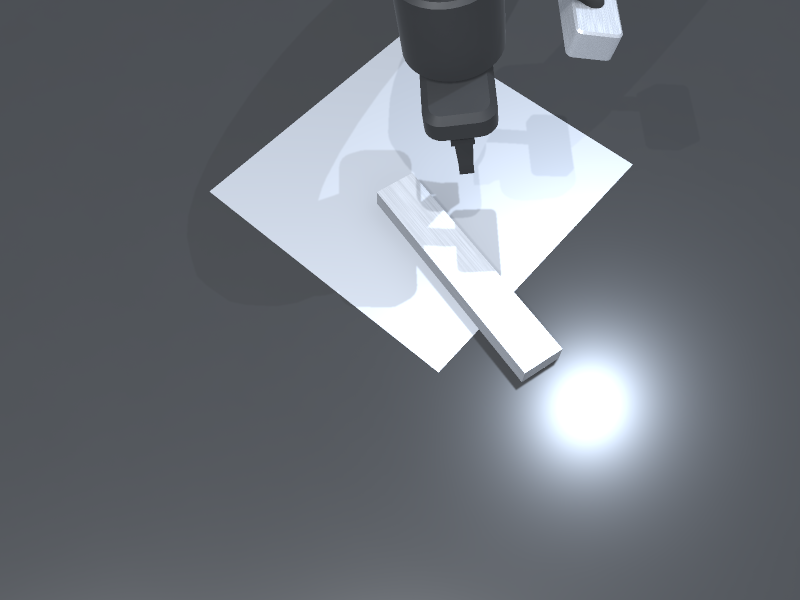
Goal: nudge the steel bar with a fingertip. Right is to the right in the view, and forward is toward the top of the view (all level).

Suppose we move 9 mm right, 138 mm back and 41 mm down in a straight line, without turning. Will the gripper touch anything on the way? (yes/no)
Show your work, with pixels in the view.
Path of the gripper's tip: [466, 163] to [480, 331]
Height above the table: 31 mm to -10 mm
After 53 mm, a finger hits the steel bar at [464, 234].
Answer: yes
